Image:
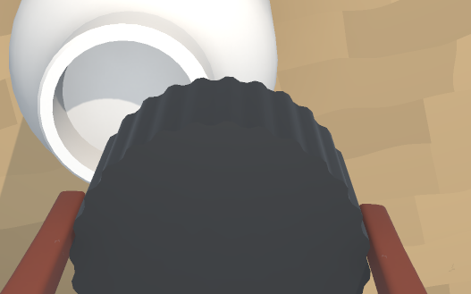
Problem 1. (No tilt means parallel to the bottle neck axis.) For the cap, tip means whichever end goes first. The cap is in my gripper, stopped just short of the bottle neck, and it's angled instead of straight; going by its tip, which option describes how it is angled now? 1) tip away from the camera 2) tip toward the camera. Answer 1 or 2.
1

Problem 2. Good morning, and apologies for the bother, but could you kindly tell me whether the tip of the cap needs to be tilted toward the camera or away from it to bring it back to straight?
Toward

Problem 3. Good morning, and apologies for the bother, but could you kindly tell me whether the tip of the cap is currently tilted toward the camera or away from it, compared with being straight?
Away

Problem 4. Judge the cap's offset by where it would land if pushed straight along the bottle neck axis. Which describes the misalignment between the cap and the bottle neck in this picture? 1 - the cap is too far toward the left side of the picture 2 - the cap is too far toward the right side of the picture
2
